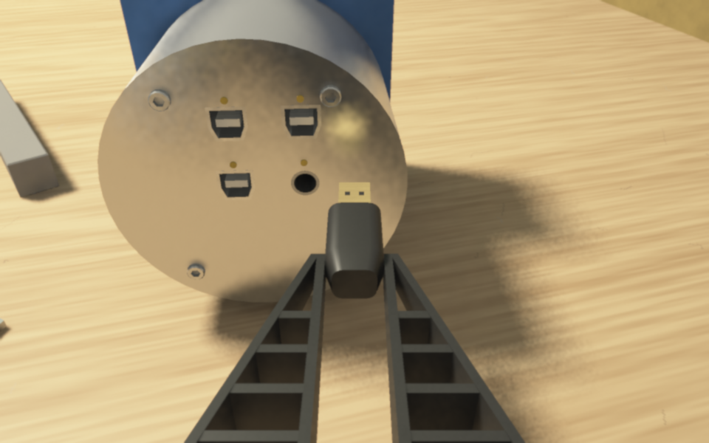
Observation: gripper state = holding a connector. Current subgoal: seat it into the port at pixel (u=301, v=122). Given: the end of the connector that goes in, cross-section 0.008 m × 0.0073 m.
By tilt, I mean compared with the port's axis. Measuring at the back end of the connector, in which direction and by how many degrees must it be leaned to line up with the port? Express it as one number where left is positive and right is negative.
-3.6°
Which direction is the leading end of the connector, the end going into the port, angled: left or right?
right
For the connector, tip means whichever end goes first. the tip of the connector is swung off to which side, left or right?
right
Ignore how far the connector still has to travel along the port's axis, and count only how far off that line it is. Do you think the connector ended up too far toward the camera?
No
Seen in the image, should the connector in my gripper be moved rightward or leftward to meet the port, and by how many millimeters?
Leftward, 13.2 mm
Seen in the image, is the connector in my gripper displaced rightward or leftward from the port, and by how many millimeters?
Rightward, 13.2 mm
